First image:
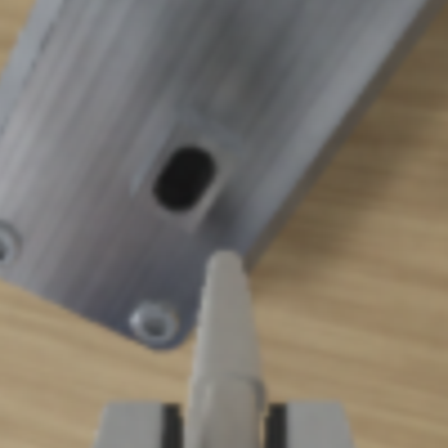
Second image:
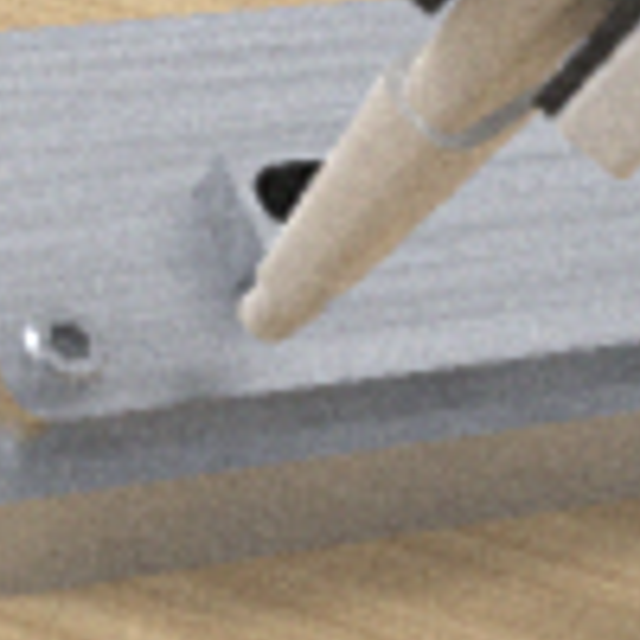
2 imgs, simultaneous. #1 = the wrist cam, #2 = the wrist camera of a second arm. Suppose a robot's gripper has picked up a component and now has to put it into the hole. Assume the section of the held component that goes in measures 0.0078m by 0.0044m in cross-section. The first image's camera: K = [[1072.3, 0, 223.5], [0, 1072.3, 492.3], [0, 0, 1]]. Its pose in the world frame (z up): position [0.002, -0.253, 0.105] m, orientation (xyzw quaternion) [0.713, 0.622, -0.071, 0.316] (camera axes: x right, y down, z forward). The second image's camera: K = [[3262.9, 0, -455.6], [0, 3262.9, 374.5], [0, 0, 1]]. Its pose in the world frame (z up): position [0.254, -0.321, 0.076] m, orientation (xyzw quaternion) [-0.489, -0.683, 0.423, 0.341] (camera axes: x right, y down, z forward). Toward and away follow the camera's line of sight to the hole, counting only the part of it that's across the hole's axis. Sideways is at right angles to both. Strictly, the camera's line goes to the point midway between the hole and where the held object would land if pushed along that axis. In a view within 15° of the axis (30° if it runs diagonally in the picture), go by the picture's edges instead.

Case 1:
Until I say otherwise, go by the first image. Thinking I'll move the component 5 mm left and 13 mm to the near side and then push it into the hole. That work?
Not yet. Twist the component 22° clockwise, as seen from its rear end. Then make that move, and push it straight in.
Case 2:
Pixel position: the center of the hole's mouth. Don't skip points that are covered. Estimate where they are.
(184, 179)
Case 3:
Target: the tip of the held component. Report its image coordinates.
(223, 274)
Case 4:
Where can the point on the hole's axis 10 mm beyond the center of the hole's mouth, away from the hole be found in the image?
(182, 221)
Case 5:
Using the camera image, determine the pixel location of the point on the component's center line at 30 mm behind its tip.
(223, 421)
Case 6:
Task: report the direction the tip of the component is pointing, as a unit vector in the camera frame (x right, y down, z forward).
[0.00, -0.70, 0.71]
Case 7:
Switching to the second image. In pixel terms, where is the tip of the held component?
(279, 310)
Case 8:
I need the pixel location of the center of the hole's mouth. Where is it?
(309, 193)
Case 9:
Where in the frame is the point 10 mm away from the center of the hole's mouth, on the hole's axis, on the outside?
(368, 121)
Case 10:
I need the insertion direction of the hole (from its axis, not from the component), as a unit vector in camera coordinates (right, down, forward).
[-0.26, 0.51, 0.82]
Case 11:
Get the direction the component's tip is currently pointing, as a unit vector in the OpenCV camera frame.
[-0.26, 0.51, 0.82]
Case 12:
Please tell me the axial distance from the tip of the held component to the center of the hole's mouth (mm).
2 mm
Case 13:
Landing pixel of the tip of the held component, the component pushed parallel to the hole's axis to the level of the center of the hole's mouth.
(270, 321)
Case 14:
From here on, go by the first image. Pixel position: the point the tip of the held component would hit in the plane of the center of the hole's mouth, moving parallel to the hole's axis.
(223, 268)
